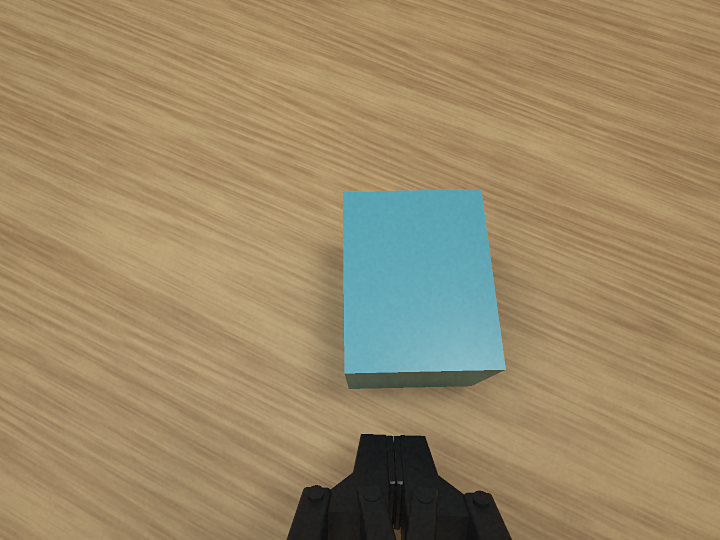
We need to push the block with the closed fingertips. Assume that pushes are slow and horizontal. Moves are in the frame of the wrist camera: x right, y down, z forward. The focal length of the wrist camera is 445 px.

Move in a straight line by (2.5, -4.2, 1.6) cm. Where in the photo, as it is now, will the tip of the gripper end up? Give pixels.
(456, 325)

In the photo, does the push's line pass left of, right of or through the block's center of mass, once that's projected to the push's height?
Right of it

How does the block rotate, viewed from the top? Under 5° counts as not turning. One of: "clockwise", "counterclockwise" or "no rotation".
counterclockwise
